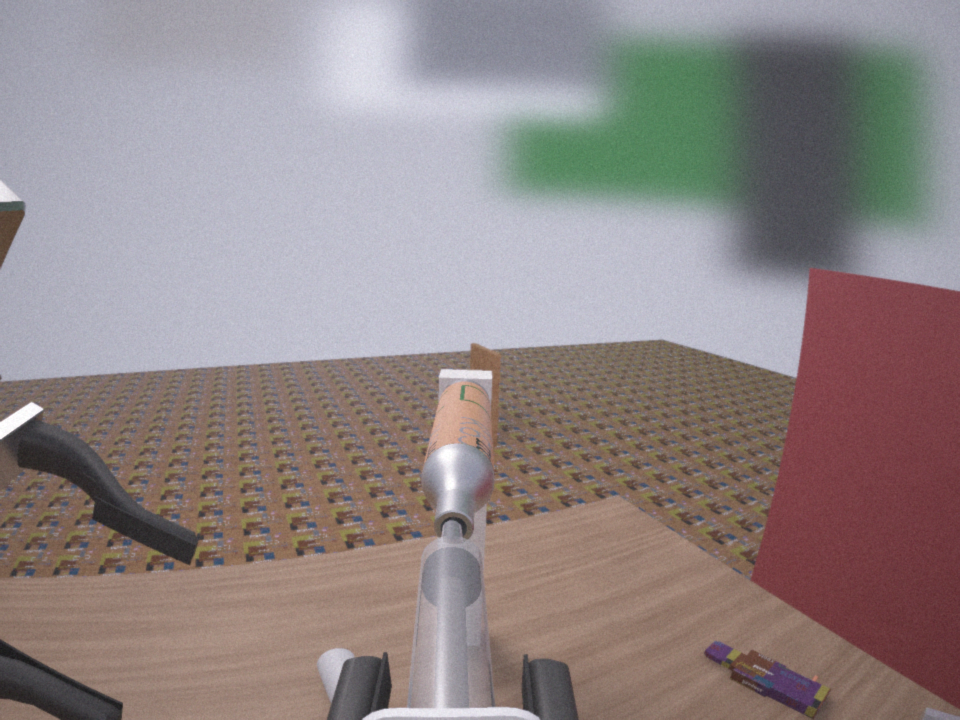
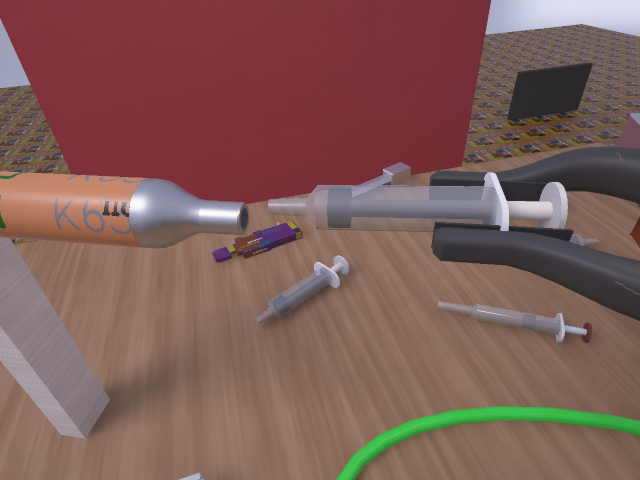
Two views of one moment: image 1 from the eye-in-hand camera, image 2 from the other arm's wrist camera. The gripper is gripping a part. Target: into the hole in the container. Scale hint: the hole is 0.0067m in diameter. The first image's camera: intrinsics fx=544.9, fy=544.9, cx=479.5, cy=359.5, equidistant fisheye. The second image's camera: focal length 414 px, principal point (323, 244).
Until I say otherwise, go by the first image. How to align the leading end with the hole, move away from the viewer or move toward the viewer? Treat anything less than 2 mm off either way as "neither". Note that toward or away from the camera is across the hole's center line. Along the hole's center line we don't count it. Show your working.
The first image: leading end at (452, 528), hole at (453, 528)
The second image: leading end at (269, 206), hole at (244, 218)
Let g be the gap along the axis, d the offset away from the first image's camera, and s the offset to the right in the first image
s ≈ -0.4 mm
In the first image it looks 0.1 mm out along the axis: 0.51 g + 0.86 d = 0.1
In the second image it looks 7.1 mm out along the axis: 0.94 g + 0.18 d + 0.29 s = 7.1
Solving: g = 8.6 mm, d = -5.0 mm
Final answer: Away
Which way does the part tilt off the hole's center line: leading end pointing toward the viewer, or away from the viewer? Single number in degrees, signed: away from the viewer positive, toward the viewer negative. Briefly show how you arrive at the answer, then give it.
Leading end at (452, 528)
50 mm back along its center line: (451, 683)
If it were straight, that would be at (437, 686)
The difference has a component of 4.0 px toward the viewer
At about 4.21 px/mm, that's 4.0 / 4.21 = 1.0 mm
Its tail end leans asin(1.0 / 50) = 1° that way, so its leading end points away from the viewer
Final answer: 1
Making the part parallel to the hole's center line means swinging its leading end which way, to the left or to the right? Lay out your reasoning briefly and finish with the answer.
Leading end at (452, 528)
50 mm back along its center line: (451, 683)
If it were straight, that would be at (437, 686)
The difference has a component of 13.1 px to the right
At about 6.56 px/mm, that's 13.1 / 6.56 = 2.0 mm
Its tail end leans asin(2.0 / 50) = 2° that way, so its leading end points to the left
Final answer: Right
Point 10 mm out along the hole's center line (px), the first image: (451, 549)
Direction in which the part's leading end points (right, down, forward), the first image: [-0.04, -0.20, 0.98]
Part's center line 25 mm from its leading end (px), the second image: (355, 208)
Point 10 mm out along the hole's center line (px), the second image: (276, 220)
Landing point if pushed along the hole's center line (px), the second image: (241, 205)
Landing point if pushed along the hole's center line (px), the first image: (453, 511)
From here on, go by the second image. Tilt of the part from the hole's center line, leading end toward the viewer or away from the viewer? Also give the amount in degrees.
Toward, 1°
